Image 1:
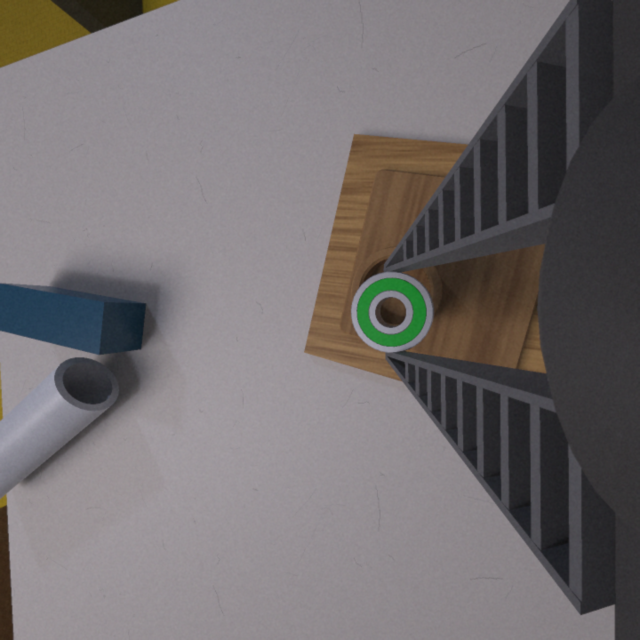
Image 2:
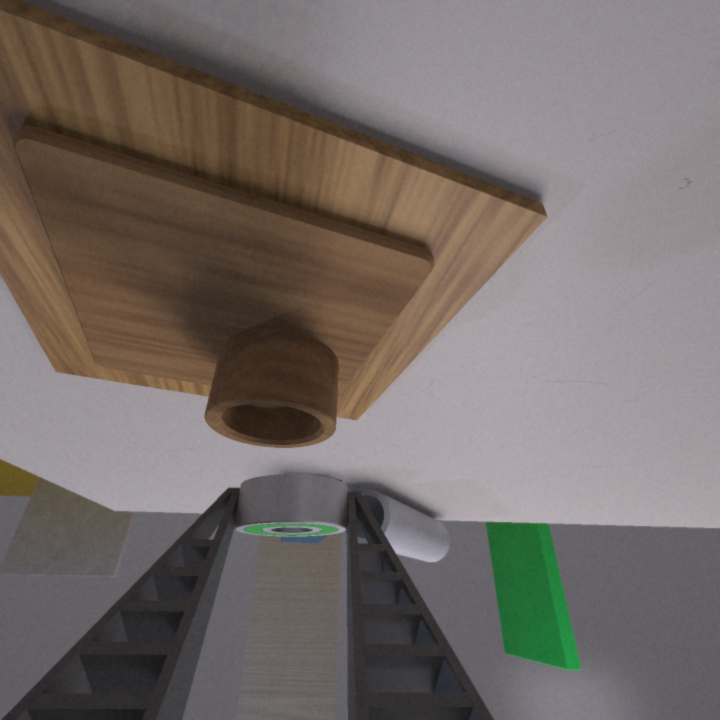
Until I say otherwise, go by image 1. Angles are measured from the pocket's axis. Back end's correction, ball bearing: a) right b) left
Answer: a
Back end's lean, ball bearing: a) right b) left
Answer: b
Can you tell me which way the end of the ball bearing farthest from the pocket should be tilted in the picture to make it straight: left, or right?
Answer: Right
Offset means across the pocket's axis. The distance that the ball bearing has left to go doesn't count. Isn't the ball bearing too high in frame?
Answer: No
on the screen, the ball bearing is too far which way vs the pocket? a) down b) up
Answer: a
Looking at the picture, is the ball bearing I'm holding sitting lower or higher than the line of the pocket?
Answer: lower
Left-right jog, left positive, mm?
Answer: 1.7 mm
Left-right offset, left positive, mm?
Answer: -1.7 mm
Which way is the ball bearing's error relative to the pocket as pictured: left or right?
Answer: Right
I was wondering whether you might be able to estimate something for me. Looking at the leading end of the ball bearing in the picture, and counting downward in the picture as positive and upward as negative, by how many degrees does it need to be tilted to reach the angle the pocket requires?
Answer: +2°
